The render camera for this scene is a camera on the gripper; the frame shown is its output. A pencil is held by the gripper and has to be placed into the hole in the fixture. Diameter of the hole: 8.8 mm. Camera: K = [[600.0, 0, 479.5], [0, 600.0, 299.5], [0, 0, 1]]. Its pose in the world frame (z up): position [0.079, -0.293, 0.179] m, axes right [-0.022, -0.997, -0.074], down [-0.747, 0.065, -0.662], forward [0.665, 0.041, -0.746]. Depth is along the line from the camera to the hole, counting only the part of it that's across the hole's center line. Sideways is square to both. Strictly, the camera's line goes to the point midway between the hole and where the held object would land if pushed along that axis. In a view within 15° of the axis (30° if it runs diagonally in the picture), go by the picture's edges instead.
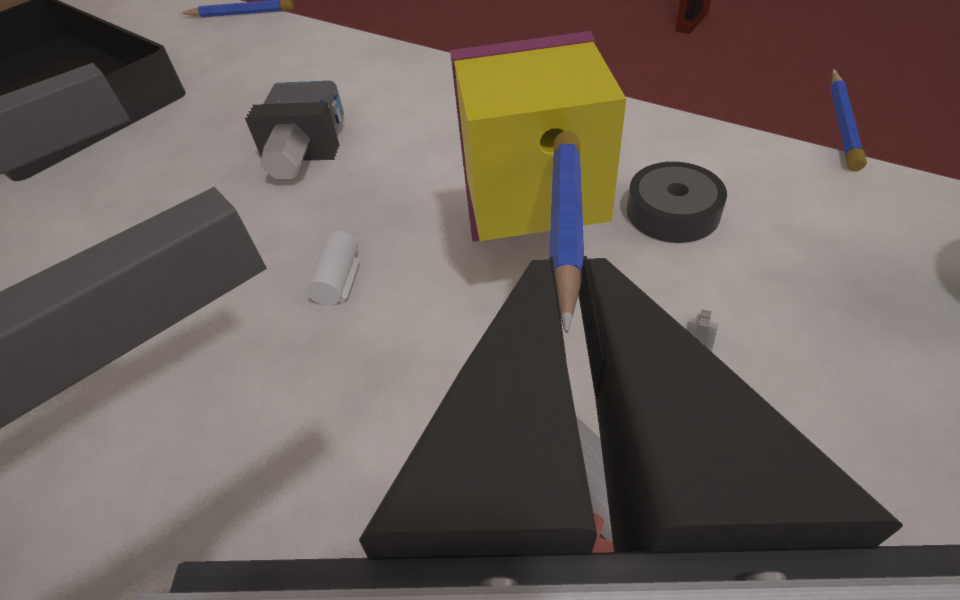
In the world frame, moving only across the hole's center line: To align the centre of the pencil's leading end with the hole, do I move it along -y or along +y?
+y

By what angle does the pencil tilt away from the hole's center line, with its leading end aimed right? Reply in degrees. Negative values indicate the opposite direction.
+9

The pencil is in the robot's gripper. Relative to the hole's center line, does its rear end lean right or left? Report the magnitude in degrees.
9° left

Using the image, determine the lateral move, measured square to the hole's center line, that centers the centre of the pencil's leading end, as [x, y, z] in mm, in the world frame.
[-0.4, 3.1, -2.0]

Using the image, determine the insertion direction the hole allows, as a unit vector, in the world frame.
[0.99, 0.11, 0.00]

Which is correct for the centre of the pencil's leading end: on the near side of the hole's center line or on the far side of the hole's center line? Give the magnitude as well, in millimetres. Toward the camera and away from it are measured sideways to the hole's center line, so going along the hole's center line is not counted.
1 mm to the near side

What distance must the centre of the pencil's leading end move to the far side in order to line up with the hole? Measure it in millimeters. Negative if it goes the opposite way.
+1

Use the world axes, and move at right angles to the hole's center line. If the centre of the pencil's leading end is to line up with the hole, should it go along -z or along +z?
-z

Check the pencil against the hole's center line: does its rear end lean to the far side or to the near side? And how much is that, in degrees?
15° to the near side

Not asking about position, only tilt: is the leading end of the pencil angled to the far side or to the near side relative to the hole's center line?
far side
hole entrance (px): [553, 141]
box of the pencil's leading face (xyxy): [557, 133, 576, 151]
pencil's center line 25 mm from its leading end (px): [566, 179]
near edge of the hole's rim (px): [549, 130]
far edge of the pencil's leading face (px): [569, 150]
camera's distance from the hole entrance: 19.9 cm
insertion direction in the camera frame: [-0.14, -0.73, 0.67]
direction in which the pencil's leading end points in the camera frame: [0.11, -0.62, 0.78]
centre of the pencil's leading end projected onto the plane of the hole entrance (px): [563, 134]
